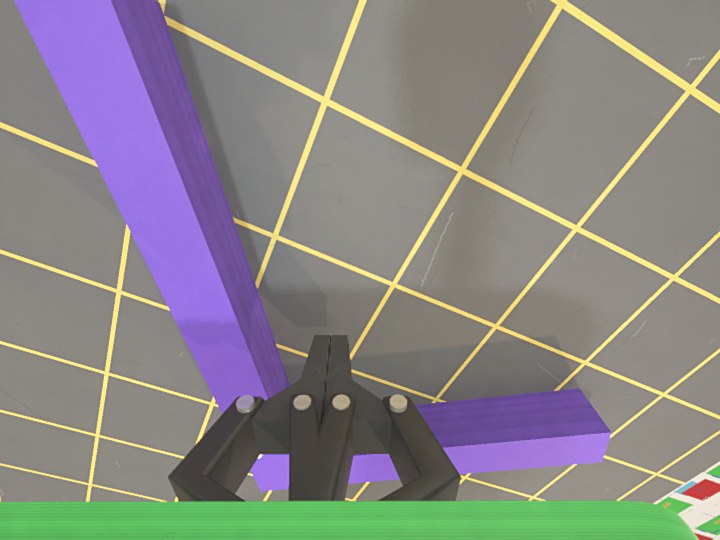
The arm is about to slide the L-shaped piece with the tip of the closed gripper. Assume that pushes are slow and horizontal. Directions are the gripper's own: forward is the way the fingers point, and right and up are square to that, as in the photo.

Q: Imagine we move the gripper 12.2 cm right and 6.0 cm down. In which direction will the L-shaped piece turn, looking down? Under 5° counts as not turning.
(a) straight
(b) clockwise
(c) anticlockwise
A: b

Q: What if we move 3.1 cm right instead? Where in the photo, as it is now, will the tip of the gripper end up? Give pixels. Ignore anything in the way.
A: (417, 350)

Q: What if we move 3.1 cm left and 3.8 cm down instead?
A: (259, 421)

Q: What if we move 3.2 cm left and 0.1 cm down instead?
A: (243, 353)

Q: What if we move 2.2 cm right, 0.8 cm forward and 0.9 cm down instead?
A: (390, 353)

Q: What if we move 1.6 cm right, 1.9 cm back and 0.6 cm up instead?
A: (381, 378)
